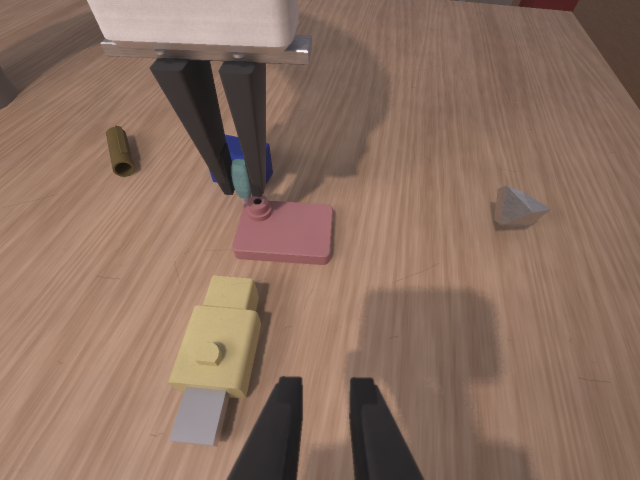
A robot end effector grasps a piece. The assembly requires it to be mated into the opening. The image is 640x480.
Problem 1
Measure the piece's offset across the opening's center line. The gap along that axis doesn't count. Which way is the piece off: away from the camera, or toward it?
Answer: toward
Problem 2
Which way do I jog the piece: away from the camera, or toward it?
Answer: away
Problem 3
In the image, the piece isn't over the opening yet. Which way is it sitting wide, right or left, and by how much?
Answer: Left, 8 mm
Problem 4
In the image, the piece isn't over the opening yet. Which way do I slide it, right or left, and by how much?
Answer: Right, 8 mm
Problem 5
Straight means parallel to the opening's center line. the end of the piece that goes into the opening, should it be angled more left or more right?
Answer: right
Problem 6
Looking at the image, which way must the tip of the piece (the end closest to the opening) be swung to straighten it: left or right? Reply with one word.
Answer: right
